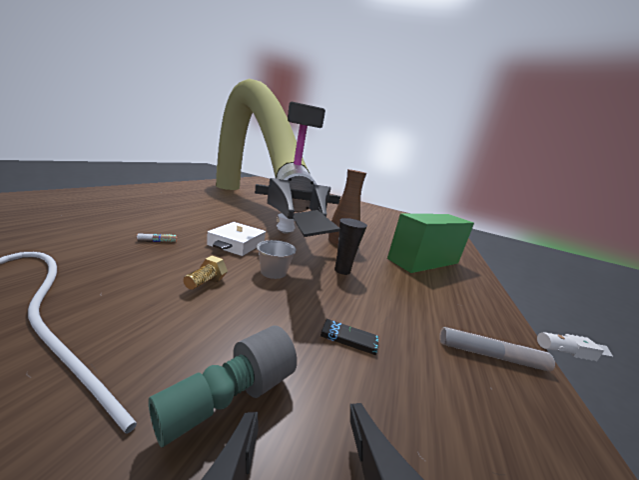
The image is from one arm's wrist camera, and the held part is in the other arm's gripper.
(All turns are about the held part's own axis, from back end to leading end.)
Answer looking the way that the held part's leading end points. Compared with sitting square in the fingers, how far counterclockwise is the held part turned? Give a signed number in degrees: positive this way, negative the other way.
-15
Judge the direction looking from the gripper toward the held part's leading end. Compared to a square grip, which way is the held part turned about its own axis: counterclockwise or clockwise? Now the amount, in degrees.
Clockwise, 15 deg
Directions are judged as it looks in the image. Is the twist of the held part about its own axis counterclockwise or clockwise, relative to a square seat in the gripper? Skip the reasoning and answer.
Counterclockwise
